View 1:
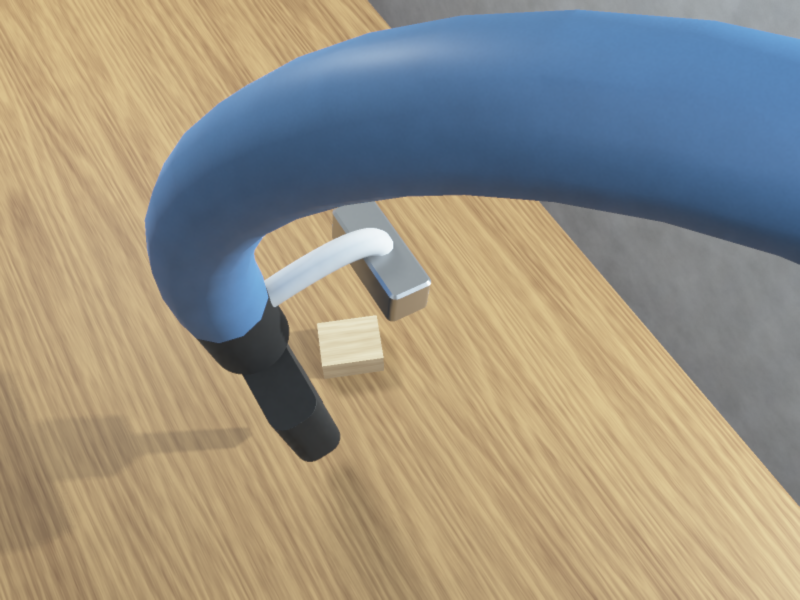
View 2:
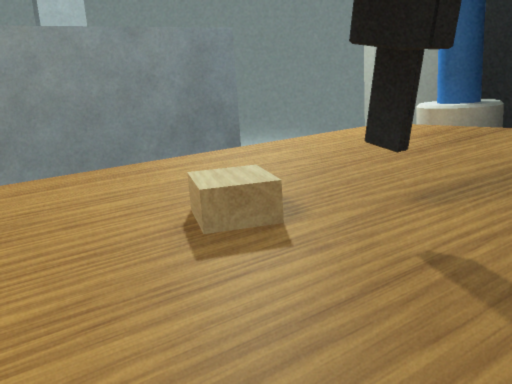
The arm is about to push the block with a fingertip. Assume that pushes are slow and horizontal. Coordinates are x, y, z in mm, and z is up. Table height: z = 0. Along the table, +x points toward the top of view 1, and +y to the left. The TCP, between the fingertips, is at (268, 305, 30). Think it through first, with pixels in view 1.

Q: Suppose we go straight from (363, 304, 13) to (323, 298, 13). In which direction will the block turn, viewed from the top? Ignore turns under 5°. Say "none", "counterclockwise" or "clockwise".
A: Center of mass: (350, 347)
Path: (321, 306) to (327, 355)
Looking along the push, its line passes 16 mm right of the center of mass.
Pushing on the right turns it counterclockwise.
Answer: counterclockwise
